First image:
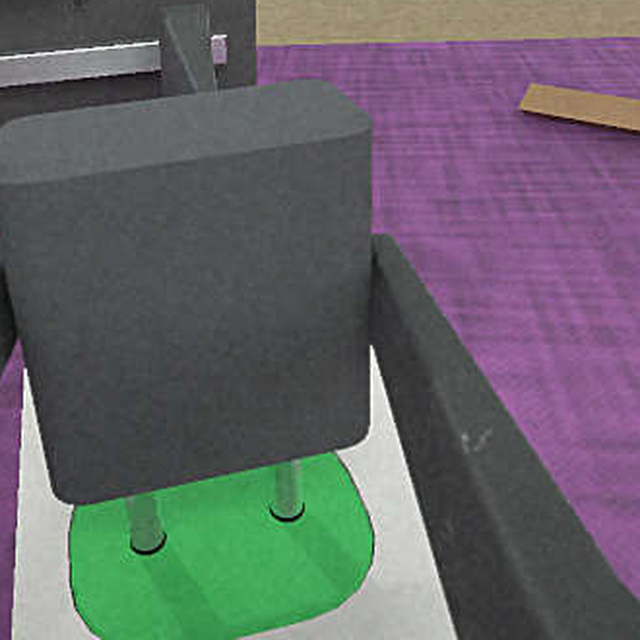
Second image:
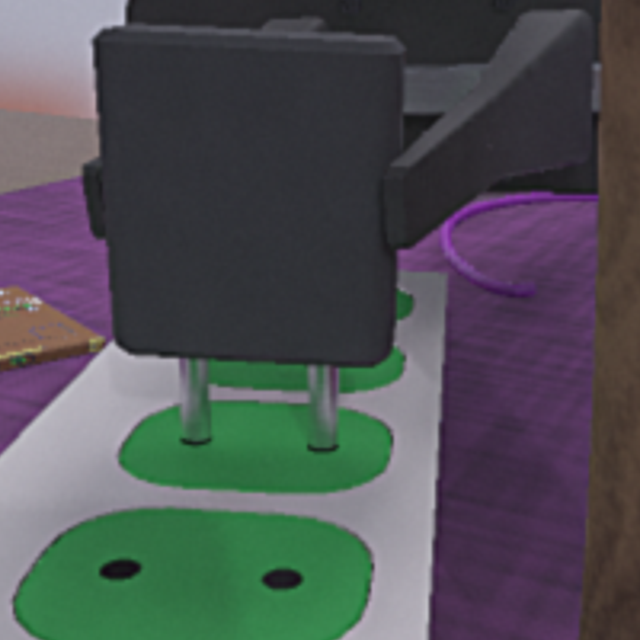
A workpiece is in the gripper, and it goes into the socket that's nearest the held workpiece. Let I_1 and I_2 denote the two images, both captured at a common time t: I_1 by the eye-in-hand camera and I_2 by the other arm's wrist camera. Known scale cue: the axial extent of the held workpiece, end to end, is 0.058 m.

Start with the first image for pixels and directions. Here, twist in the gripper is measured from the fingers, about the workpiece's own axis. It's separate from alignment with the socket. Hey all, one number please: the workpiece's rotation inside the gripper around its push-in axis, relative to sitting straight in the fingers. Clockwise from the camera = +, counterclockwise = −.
-12°
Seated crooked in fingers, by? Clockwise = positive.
-12°
